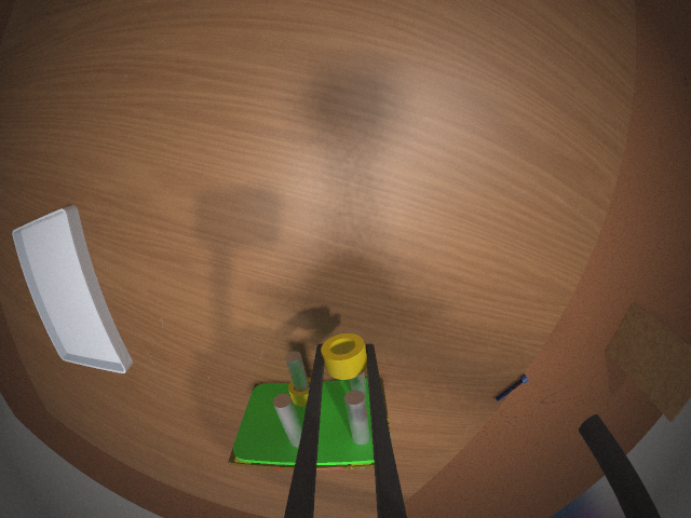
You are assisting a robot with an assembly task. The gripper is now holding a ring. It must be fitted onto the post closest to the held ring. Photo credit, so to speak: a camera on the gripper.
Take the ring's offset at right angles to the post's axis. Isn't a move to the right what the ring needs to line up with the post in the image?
Yes

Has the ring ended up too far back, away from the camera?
No

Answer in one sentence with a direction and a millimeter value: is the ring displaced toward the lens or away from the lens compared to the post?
It is displaced 1.4 mm toward the lens.

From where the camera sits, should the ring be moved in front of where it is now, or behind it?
behind
